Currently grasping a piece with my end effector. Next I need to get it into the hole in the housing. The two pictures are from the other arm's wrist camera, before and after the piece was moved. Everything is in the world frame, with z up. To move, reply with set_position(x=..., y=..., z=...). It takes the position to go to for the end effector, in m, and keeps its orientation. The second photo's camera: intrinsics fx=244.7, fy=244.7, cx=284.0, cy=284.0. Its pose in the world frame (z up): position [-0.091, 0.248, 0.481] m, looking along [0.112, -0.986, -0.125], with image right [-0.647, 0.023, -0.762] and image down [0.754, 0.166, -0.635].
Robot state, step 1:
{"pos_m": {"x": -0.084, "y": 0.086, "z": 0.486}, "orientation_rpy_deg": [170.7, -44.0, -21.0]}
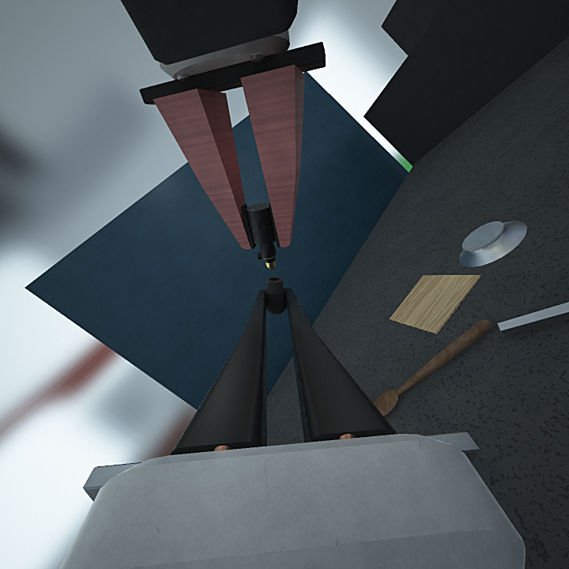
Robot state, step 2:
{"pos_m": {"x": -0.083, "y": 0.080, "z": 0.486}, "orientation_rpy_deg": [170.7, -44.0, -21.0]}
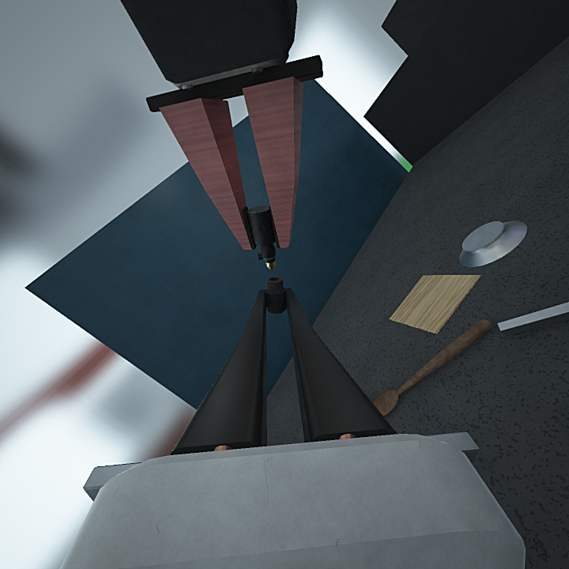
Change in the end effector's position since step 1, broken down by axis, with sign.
{"x": 0.001, "y": -0.006, "z": 0.000}
